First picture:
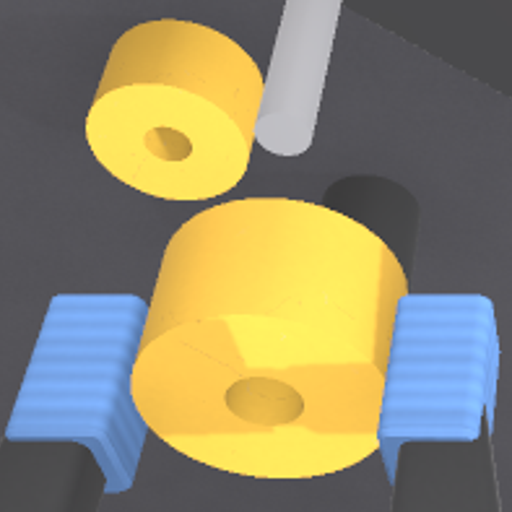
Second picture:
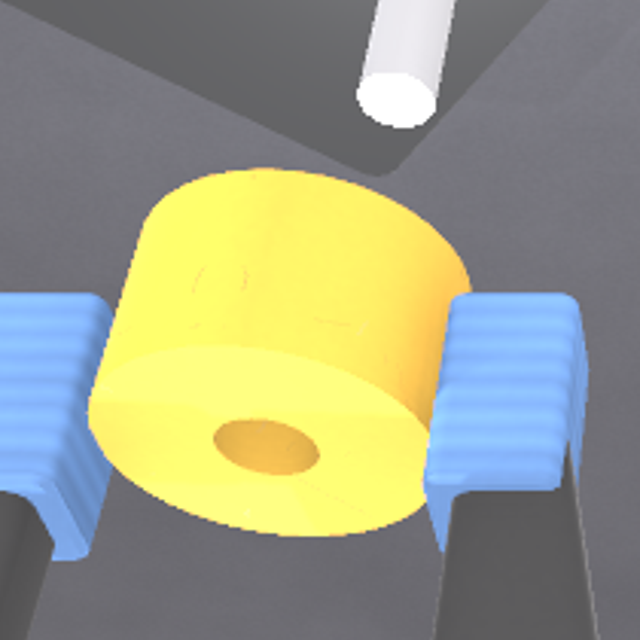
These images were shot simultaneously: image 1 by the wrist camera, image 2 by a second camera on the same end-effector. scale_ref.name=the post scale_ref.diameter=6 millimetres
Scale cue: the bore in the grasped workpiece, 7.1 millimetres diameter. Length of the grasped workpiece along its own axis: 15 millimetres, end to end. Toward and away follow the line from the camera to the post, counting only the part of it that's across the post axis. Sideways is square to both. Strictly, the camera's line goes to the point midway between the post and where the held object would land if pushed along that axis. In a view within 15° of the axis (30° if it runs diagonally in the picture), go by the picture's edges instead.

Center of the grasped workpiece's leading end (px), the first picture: (287, 284)
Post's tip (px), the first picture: (282, 134)
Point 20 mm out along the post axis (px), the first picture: (250, 273)
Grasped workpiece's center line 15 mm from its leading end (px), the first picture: (264, 401)
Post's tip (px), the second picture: (396, 100)
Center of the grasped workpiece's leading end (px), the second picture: (308, 273)
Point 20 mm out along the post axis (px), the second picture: (356, 294)
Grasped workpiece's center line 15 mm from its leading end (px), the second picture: (267, 446)
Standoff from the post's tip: 19.7 mm
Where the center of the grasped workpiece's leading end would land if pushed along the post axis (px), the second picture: (352, 81)
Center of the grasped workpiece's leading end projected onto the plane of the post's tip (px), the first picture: (315, 148)

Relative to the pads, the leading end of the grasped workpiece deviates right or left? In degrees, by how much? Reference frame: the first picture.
Left, 2°

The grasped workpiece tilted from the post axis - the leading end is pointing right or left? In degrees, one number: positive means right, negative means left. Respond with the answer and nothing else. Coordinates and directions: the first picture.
-1

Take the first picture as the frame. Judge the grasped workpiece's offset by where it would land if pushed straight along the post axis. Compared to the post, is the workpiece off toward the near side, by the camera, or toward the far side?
Toward the far side, 0.8 mm.

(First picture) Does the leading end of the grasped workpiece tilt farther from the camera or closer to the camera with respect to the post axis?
Farther

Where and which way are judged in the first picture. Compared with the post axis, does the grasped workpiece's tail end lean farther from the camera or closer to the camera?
Closer

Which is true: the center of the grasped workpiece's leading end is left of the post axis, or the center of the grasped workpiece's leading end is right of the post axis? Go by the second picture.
Left

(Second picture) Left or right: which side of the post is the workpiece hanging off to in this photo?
left
